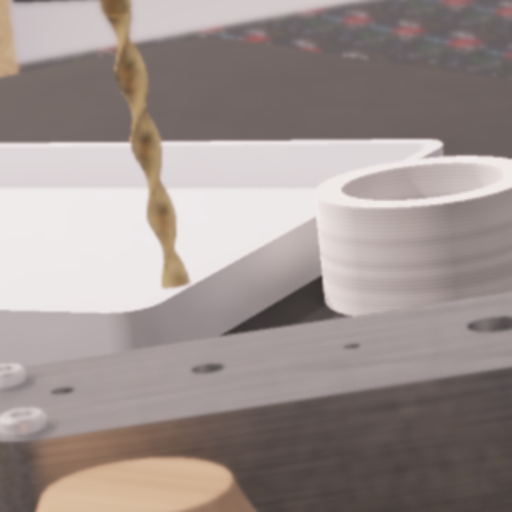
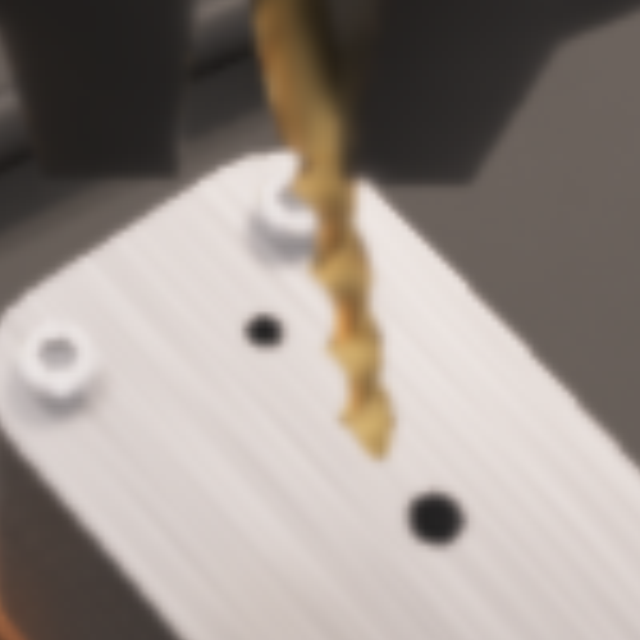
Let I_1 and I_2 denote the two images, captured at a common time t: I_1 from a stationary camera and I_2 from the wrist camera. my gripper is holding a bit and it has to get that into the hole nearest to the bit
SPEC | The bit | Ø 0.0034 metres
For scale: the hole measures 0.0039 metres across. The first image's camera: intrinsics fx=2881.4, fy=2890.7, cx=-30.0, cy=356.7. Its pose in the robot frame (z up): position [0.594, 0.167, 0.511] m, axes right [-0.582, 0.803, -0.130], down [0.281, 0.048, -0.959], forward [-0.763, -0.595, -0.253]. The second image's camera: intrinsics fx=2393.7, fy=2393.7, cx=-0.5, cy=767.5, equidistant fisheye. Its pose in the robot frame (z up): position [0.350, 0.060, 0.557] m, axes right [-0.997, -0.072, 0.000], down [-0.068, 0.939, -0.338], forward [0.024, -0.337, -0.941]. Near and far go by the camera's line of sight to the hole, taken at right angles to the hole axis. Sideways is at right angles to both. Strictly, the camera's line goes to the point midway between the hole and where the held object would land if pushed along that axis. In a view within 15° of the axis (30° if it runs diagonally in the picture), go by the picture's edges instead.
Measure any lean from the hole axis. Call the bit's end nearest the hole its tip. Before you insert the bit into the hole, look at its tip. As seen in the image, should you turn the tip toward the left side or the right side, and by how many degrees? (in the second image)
The left side, 11 degrees

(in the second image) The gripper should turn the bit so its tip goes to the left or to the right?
So the tip goes to the left.

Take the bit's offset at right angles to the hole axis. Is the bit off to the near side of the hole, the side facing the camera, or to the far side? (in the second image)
near

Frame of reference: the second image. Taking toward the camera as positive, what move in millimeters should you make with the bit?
-2.5 mm

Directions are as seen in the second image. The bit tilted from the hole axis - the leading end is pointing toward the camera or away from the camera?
away

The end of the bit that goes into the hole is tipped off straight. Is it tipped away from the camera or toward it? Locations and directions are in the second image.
away

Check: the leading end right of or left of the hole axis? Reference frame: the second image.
left

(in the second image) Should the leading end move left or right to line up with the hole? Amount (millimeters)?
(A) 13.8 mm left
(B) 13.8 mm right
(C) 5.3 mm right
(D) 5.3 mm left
C
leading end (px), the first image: (176, 285)
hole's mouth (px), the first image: (208, 368)
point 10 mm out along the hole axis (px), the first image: (198, 283)
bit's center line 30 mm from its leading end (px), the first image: (122, 35)
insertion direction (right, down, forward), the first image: [0.13, 0.96, 0.25]
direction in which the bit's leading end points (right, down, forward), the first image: [0.22, 0.88, 0.43]
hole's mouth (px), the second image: (435, 518)
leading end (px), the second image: (369, 439)
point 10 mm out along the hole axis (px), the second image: (463, 445)
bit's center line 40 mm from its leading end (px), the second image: (297, 41)
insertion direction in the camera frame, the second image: [0.00, 0.34, 0.94]
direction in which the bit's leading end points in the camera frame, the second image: [0.21, 0.31, 0.93]
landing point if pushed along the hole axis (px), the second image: (344, 523)
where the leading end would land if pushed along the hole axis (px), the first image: (187, 383)

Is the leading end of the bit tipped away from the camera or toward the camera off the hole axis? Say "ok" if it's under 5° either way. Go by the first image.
away

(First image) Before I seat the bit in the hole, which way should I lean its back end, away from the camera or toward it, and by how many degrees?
Away from the camera, by 11 degrees.
